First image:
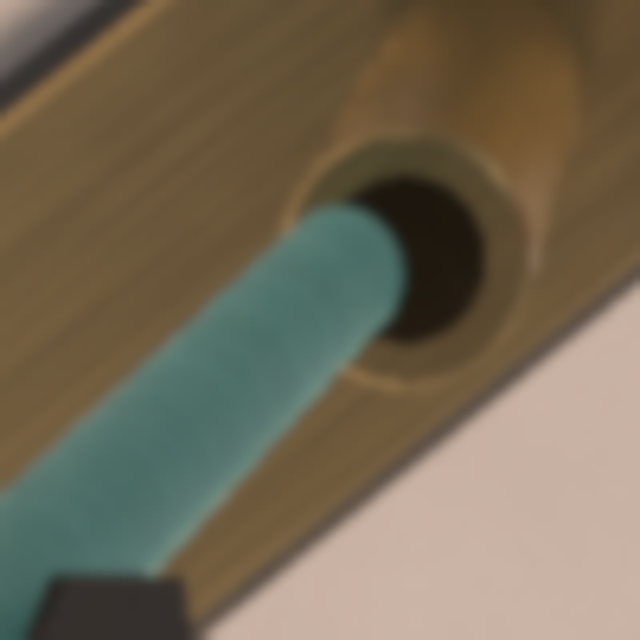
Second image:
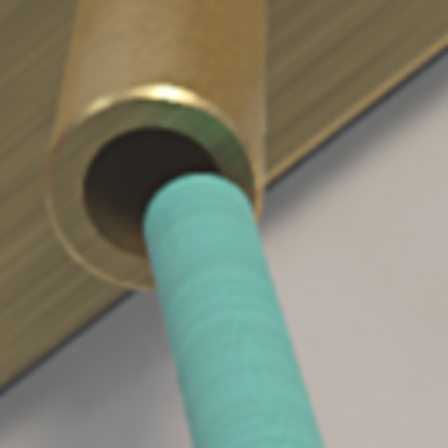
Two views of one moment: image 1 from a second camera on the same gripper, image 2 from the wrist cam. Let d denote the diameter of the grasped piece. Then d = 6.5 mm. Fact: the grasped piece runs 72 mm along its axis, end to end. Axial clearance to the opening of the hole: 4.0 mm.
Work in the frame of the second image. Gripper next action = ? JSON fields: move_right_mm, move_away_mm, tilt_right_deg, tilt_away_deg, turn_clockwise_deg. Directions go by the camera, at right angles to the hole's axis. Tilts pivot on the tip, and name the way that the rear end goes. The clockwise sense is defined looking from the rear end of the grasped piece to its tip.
{"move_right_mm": -2.8, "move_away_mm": 0.0, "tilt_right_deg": -7, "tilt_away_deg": 1, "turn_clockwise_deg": 0}
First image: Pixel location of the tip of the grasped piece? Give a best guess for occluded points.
(342, 270)
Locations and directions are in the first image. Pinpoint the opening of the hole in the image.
(405, 259)
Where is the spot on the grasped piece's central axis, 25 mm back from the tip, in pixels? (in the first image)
(208, 404)
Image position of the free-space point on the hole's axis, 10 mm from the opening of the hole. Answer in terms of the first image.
(385, 307)
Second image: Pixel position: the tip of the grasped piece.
(198, 223)
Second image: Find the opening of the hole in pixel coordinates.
(153, 192)
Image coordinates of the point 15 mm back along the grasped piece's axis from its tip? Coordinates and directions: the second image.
(225, 324)
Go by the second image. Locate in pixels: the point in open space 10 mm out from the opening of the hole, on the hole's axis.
(146, 257)
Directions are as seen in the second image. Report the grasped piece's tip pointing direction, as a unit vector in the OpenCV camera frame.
[-0.15, -0.42, 0.90]
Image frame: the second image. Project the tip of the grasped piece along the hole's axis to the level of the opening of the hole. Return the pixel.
(200, 197)
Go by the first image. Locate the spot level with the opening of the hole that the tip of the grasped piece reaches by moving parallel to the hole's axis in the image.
(351, 251)
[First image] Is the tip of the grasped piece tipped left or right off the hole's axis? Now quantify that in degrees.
7° right
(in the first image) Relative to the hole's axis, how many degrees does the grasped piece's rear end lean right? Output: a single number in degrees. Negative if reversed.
-7
